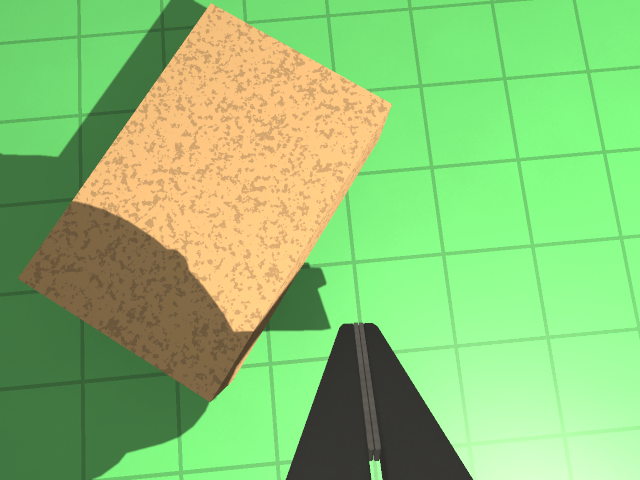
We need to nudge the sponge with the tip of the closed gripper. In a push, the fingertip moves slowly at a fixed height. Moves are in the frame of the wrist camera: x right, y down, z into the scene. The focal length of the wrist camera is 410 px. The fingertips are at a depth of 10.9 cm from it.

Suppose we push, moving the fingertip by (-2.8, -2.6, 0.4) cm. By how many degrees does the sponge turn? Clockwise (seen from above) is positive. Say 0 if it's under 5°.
0
